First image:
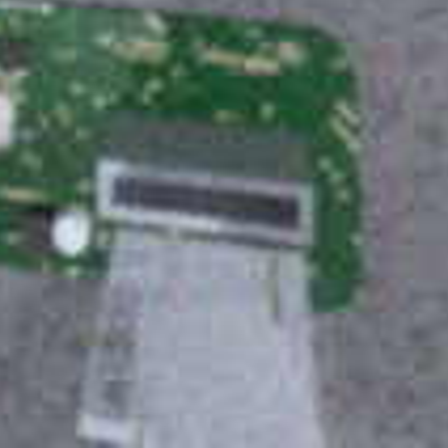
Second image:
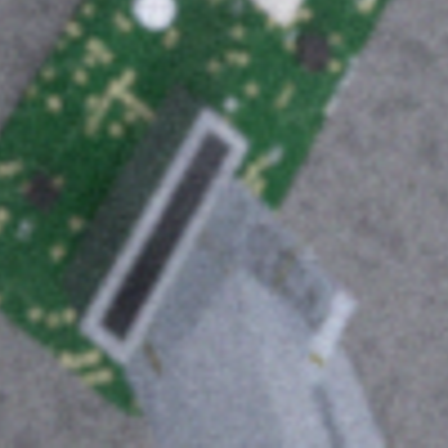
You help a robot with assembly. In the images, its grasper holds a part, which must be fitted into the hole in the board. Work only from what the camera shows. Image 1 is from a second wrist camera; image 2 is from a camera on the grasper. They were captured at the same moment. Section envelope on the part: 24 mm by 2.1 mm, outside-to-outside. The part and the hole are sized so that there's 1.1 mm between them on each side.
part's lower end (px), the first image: (208, 248)
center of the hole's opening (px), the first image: (203, 202)
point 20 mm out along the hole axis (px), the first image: (197, 298)
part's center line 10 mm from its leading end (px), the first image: (205, 300)
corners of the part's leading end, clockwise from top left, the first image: (116, 227), (303, 253), (304, 271), (116, 244)
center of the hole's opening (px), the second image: (167, 233)
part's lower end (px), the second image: (186, 275)
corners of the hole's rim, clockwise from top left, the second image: (208, 127), (233, 147), (123, 345), (97, 323)
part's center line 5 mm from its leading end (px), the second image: (199, 294)
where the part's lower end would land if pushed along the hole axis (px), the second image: (163, 240)
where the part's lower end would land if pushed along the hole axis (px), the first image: (211, 202)
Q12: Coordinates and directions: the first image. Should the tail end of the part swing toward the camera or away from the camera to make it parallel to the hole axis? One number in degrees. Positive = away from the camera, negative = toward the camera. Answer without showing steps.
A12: 0
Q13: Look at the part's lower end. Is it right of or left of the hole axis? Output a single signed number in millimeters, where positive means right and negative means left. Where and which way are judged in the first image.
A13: +1.0
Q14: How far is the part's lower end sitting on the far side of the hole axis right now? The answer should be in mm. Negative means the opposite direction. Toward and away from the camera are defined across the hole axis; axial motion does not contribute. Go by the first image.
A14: -0.1
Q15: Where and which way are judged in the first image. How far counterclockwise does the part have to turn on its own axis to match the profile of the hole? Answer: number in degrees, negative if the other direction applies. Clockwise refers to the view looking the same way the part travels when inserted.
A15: 0
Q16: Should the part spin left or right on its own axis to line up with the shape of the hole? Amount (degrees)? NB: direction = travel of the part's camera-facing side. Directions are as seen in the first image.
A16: 0°
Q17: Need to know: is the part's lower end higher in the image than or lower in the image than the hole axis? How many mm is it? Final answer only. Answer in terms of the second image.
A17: 0.8 mm lower
